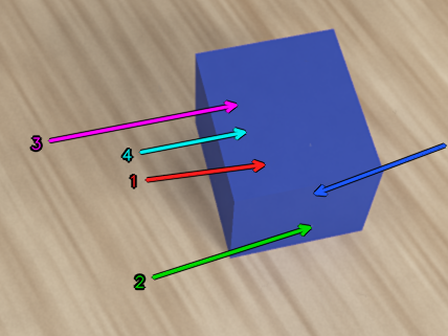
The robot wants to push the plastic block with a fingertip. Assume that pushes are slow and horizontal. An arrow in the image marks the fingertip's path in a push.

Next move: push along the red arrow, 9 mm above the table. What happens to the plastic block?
It slides along with almost no turn.
